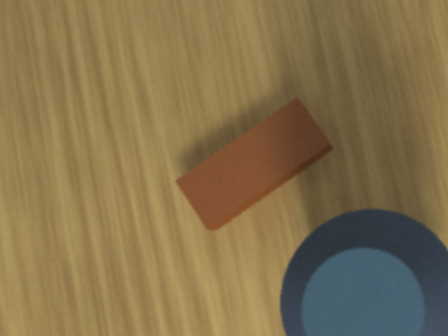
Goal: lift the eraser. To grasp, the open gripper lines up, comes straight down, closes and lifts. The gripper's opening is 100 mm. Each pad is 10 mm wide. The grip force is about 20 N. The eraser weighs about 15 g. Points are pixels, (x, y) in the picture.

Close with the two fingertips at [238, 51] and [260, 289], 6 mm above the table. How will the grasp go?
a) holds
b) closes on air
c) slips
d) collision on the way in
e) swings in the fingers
a
